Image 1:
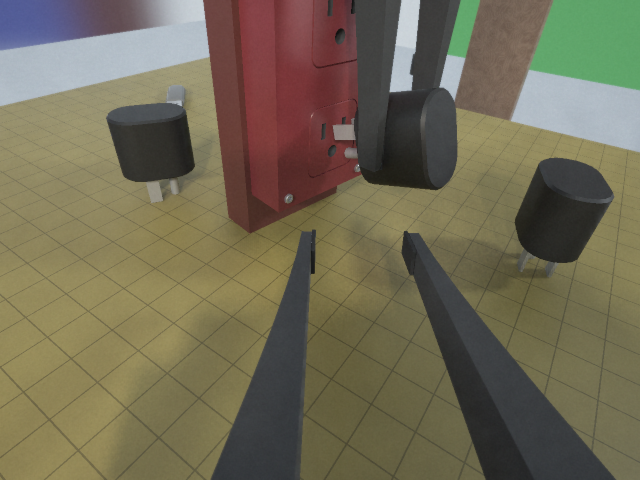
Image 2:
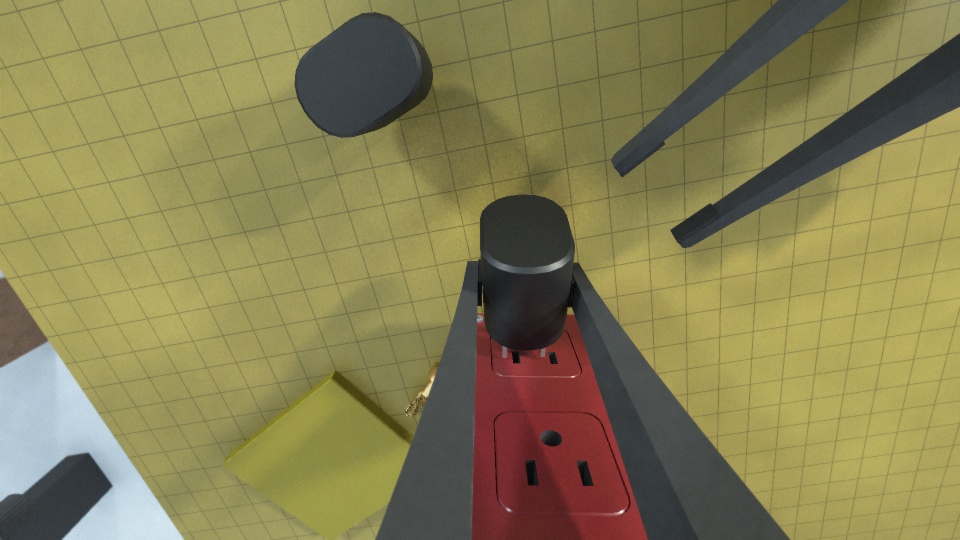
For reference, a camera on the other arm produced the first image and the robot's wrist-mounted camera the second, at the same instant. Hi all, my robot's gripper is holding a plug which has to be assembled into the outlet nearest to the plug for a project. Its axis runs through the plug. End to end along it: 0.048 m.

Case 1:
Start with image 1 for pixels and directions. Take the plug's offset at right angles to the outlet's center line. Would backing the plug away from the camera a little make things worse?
Yes

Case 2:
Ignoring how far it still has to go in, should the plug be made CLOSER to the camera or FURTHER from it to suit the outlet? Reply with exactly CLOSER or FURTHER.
CLOSER

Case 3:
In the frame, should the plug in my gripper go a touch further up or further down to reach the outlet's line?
down

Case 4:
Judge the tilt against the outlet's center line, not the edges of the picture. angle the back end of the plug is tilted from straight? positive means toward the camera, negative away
+7°

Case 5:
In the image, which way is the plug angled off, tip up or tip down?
Tip down
